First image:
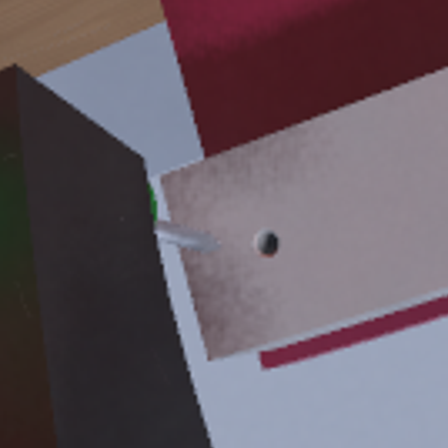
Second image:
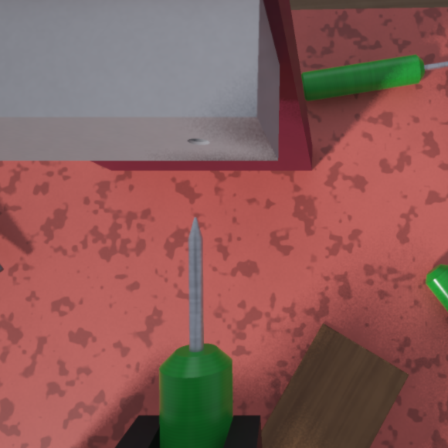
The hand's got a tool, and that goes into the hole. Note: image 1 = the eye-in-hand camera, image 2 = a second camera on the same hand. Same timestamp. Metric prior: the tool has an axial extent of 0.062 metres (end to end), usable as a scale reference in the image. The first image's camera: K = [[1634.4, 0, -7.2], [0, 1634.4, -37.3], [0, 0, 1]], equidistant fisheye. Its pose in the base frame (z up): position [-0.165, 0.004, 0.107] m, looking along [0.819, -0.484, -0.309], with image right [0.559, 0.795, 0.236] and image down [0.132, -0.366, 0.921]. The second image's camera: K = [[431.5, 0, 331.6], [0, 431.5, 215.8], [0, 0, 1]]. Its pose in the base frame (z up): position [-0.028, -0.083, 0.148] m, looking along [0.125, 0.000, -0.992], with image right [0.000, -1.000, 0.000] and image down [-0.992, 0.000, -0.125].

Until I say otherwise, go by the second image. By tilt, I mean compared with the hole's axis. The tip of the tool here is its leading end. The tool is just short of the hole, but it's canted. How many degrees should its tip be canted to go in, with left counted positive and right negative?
-2.7°
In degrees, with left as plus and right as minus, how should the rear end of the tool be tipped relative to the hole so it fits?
+2.7°
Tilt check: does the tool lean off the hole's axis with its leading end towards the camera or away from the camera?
Towards
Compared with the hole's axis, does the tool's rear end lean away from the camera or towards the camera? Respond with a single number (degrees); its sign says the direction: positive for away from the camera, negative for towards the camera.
8.4
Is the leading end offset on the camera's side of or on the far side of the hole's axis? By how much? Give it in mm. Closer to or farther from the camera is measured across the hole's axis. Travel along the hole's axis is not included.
0 mm
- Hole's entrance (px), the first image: [266, 243]
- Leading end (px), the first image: [220, 246]
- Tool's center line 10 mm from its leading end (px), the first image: [169, 232]
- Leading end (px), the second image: [195, 217]
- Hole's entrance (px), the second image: [198, 141]
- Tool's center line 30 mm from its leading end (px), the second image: [197, 430]
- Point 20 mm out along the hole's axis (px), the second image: [192, 284]
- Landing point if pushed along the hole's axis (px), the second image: [198, 141]
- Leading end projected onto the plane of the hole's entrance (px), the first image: [266, 244]
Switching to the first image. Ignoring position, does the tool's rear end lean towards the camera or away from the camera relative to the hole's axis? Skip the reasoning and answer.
Away
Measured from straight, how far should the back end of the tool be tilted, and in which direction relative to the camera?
2.2°, toward the camera
